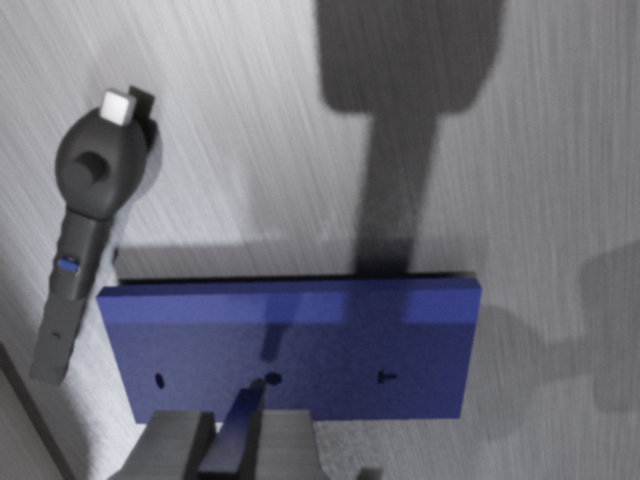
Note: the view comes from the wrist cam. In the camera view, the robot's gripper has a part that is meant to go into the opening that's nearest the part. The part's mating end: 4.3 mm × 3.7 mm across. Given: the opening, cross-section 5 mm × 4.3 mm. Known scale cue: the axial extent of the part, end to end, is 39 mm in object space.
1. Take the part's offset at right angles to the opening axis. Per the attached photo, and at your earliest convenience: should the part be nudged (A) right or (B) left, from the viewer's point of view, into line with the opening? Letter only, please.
A
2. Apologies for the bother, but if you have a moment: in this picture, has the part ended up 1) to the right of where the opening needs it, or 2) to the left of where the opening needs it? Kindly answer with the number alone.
2
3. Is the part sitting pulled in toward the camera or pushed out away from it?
Pulled in toward the camera, 1.8 mm.
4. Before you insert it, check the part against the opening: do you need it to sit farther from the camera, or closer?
Farther
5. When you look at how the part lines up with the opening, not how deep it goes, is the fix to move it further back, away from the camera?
Yes
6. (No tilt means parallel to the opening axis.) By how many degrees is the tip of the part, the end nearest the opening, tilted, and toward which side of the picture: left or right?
6° to the right
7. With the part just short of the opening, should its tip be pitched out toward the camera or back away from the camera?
Out toward the camera
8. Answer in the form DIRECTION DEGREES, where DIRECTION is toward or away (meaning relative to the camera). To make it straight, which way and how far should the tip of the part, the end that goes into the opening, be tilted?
toward 21
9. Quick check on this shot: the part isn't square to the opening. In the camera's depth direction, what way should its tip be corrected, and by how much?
Toward the camera, 21°
